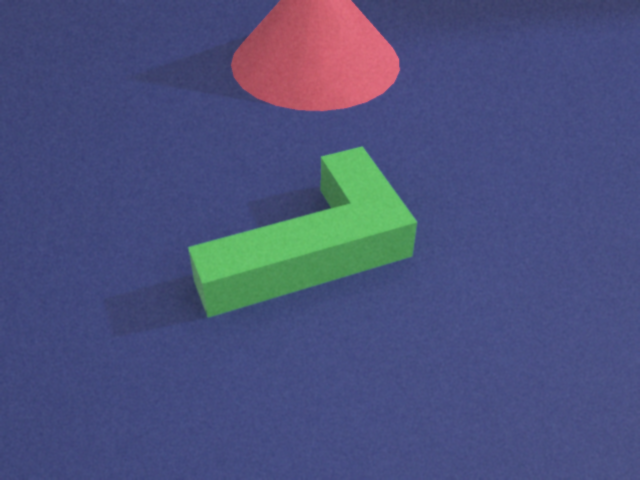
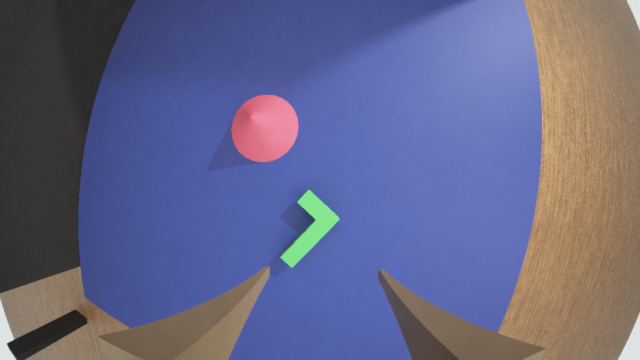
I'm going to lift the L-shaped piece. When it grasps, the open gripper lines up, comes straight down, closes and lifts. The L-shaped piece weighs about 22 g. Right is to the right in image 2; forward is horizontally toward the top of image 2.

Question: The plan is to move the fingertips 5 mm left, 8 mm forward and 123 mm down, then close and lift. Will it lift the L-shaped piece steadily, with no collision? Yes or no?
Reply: Yes

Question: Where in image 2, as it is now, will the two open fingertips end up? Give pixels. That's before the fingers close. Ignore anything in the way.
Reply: [290, 222] and [349, 223]

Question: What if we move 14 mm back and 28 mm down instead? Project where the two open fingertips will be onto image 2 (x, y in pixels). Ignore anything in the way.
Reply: [279, 276] and [368, 278]

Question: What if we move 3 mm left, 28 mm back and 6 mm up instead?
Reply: [264, 316] and [370, 320]
